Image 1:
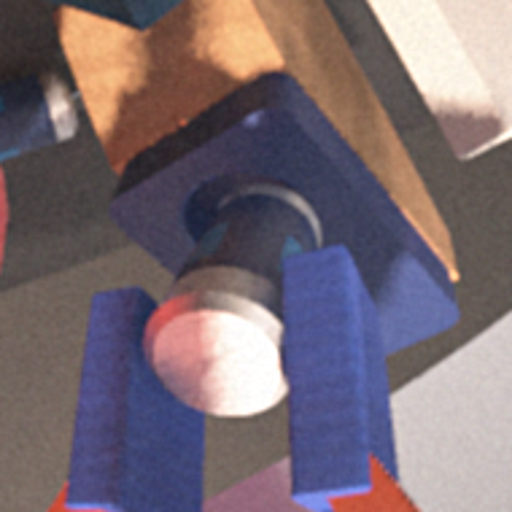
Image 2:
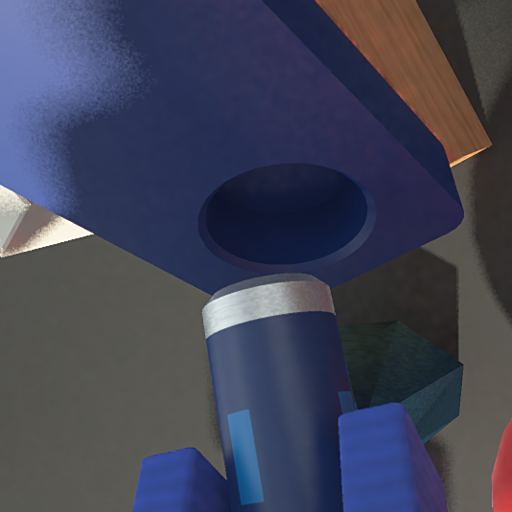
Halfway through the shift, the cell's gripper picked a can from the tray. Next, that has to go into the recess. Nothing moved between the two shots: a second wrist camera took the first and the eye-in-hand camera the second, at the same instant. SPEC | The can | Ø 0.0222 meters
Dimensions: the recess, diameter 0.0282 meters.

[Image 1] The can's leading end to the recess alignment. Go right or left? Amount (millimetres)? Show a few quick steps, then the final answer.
Leading end at (266, 231), recess at (246, 226)
Gap along the axis ≈ 8.7 mm
Pushed straight in, it lands at (268, 204)
Its miss has a component of 20.2 px right
Scale that way ≈ 4.59 px/mm
Offset = 20.2 / 4.59 = 4.4 mm
Answer: 4.4 mm left

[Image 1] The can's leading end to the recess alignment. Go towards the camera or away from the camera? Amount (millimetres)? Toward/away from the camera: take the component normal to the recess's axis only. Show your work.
Image 1: leading end at (266, 231), recess at (246, 226)
Image 2: leading end at (264, 289), recess at (287, 224)
Let g be the gap along the axis, d the offset away from image 1's camera, and s the offset to the right in image 1
s ≈ 4.4 mm
In image 1 it looks 0.7 mm out along the axis: 0.68 g + 0.73 d - 0.02 s = 0.7
In image 2 it looks 10.9 mm out along the axis: 0.79 g - 0.61 d - 0.06 s = 10.9
Solving: g = 8.7 mm, d = -7.0 mm
Answer: 7.0 mm away

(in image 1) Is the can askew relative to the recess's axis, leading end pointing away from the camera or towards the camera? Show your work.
If it were straight, the can would be seen about 43° from end-on
It's seen about 26° from end-on
Its back end leans 43 - 26 = 17° towards the camera, so its leading end points away from the camera
Answer: Away

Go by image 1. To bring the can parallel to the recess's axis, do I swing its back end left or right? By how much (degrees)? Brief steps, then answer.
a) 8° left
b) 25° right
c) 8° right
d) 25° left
Leading end at (266, 231)
30 mm back along its center line: (238, 306)
If it were straight, that would be at (258, 349)
The difference has a component of 23.9 px left
At about 6.04 px/mm, that's 23.9 / 6.04 = 4.0 mm
Its back end leans asin(4.0 / 30) = 8° that way, so its leading end points right
Answer: c
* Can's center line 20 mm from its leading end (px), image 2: (285, 407)
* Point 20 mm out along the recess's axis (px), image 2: (296, 326)
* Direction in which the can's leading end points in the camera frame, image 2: [-0.19, -0.93, 0.31]
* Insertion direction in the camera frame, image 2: [-0.08, -0.80, 0.60]
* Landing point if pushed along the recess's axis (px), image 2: (262, 249)

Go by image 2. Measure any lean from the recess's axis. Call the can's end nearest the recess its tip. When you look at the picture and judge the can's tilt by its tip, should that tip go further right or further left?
The tip should go further right.

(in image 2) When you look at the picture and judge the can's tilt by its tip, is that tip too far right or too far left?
The tip is too far left.

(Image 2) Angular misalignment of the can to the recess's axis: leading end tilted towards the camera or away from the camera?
Towards

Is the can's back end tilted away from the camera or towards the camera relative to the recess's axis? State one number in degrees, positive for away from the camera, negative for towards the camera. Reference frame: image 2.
+18
